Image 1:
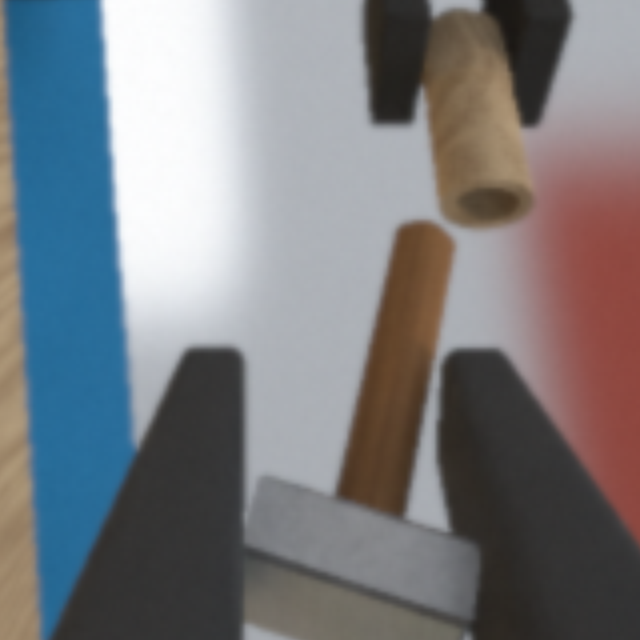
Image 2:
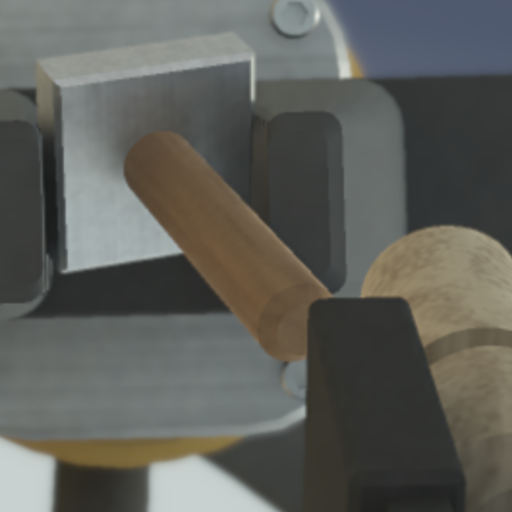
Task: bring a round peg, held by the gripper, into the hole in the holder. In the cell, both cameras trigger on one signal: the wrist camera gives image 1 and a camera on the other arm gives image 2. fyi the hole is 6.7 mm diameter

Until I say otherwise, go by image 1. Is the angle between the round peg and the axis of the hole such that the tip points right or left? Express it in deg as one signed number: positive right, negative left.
+16
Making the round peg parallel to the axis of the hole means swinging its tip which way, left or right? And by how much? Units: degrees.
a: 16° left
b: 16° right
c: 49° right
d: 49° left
a
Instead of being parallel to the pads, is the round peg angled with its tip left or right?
Right
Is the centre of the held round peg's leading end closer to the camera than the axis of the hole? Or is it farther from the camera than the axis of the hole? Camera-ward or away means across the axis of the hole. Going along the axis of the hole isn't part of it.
Closer
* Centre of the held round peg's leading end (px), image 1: [427, 231]
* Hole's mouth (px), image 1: [486, 205]
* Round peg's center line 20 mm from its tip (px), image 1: [384, 438]
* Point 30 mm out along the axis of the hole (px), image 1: [540, 526]
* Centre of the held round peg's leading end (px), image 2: [304, 329]
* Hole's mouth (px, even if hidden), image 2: [440, 296]
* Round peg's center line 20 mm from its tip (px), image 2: [196, 208]
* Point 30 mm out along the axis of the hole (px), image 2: [369, 95]
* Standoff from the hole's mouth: 0.63 cm
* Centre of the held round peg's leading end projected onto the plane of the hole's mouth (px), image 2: [315, 381]
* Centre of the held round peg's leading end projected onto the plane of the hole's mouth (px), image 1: [420, 173]
